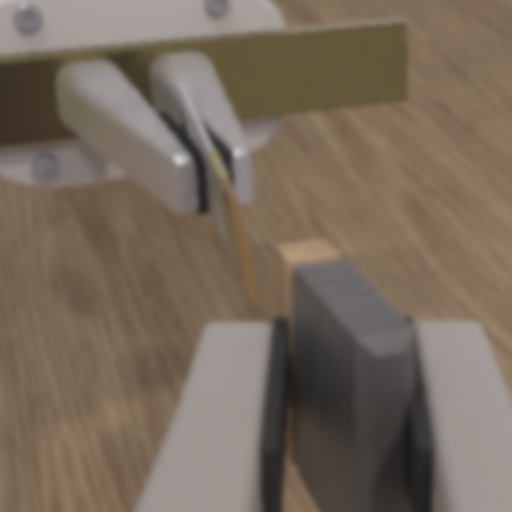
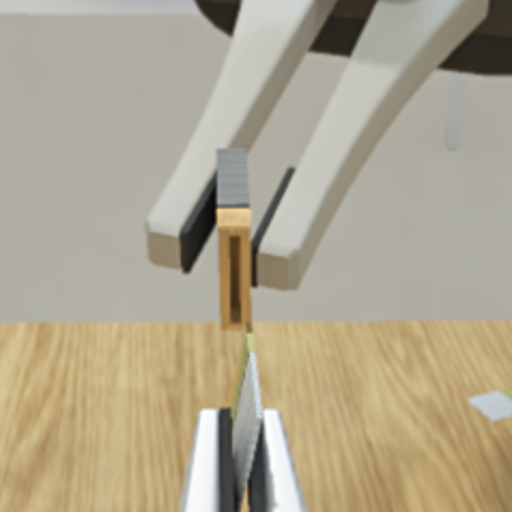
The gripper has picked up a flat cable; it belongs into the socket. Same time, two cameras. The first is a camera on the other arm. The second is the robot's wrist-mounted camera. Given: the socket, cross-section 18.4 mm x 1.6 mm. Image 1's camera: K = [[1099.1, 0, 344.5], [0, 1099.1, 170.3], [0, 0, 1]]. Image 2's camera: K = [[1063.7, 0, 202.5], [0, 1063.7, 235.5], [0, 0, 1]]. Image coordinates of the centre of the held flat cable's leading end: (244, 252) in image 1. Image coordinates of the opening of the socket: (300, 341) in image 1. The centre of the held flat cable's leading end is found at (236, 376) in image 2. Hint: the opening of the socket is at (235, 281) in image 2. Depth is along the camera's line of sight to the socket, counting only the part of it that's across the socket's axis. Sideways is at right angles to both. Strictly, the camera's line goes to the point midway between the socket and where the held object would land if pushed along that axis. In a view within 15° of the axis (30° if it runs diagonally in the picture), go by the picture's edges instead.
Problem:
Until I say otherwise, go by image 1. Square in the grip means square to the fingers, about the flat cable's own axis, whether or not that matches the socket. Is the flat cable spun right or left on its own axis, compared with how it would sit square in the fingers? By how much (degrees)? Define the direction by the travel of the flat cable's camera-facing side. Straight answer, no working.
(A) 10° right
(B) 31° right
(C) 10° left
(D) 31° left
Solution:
C
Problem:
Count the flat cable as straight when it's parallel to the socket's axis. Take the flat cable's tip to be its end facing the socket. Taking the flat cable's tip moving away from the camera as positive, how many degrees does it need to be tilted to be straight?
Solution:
-16°
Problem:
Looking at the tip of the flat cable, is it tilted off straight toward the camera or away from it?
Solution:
Away
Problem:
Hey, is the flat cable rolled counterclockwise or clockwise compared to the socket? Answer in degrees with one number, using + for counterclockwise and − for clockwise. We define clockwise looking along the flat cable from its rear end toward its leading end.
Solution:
-12
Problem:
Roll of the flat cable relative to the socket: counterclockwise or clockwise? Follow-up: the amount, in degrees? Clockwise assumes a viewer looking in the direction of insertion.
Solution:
Clockwise, 12°
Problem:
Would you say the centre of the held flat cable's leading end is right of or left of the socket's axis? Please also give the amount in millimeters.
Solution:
Right, 1.0 mm
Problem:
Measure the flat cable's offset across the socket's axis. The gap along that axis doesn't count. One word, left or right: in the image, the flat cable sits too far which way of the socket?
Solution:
right
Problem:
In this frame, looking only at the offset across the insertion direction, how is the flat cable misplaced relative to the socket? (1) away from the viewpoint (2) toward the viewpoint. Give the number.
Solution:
2
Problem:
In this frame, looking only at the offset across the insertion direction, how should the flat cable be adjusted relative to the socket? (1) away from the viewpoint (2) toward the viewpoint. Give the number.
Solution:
1
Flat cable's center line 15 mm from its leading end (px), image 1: (213, 183)
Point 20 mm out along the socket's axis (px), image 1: (248, 272)
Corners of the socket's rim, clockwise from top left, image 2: (229, 236), (239, 236), (240, 323), (230, 323)
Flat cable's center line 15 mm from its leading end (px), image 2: (240, 429)
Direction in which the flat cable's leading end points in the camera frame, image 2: [-0.01, -0.34, 0.94]
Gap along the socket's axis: 23.1 mm
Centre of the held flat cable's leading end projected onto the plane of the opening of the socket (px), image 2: (233, 274)
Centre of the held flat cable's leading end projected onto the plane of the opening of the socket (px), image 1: (303, 328)
